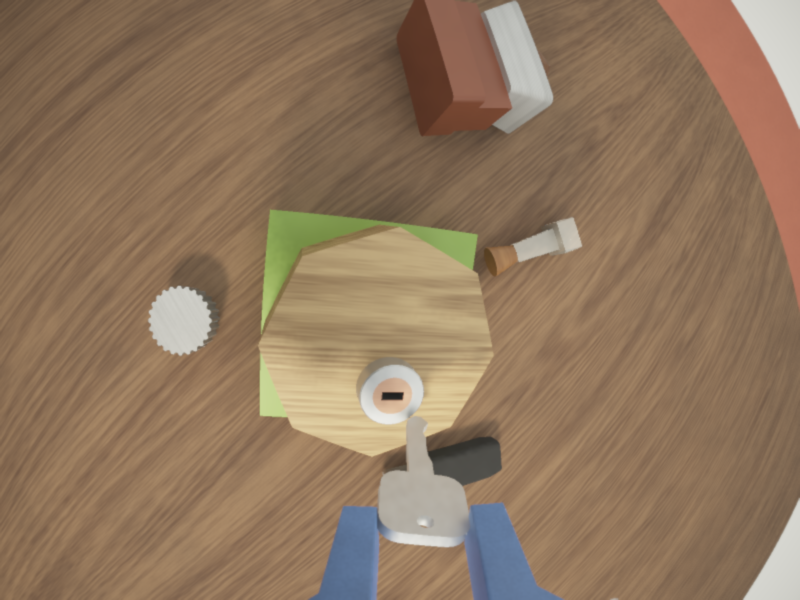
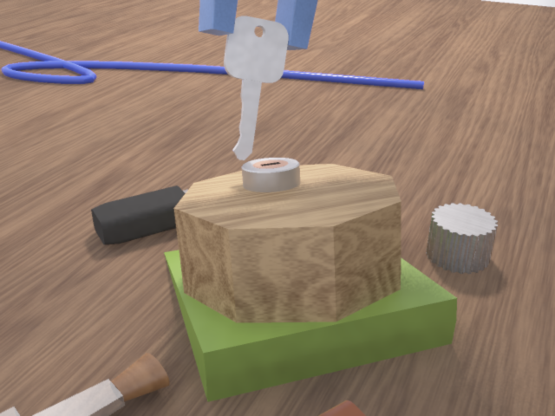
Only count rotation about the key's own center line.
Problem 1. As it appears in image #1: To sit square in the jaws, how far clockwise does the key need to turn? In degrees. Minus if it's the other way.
-11
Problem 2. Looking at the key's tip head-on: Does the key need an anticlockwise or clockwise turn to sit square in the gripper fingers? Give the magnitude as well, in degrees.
11 deg clockwise
